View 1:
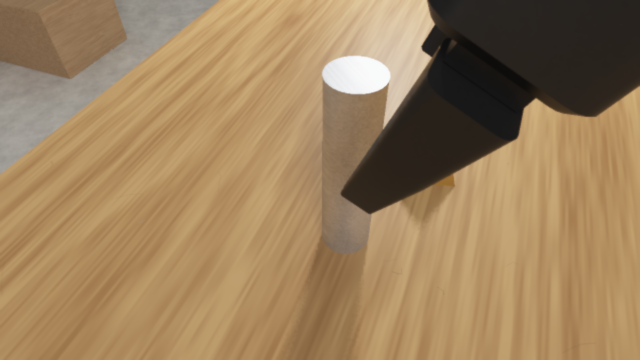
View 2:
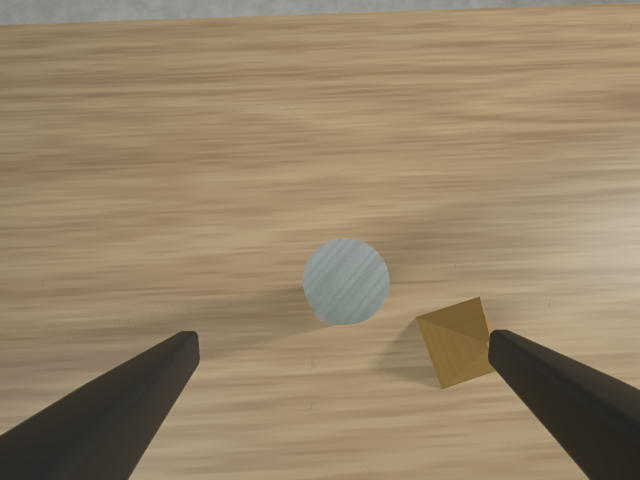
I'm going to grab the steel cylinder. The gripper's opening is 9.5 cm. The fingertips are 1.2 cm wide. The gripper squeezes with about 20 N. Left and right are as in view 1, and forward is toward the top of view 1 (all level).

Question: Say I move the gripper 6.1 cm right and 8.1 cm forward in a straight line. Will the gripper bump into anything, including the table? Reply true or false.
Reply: false
